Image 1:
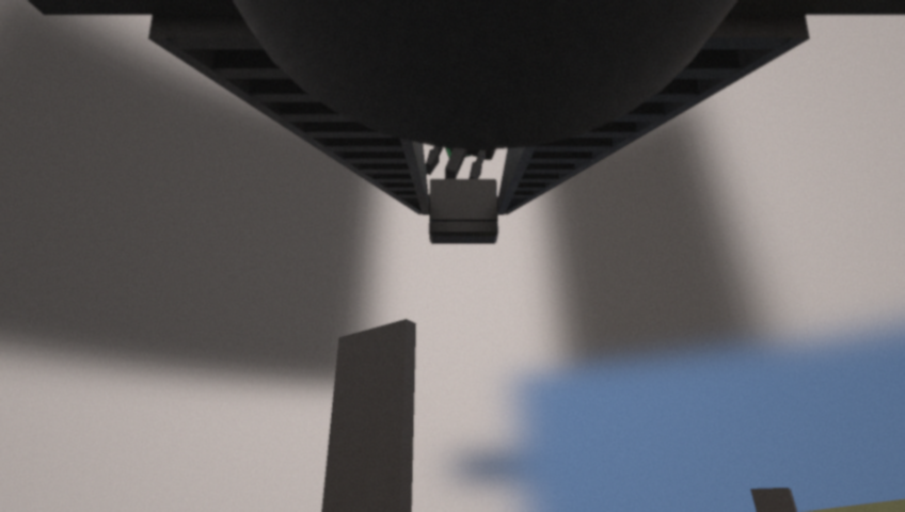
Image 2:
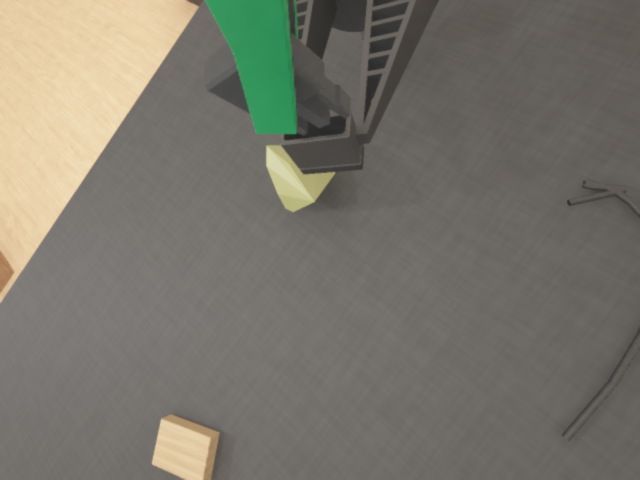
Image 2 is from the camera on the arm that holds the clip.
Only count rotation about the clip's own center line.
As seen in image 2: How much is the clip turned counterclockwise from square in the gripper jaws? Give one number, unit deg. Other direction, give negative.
-10

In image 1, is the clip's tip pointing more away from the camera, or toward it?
Toward
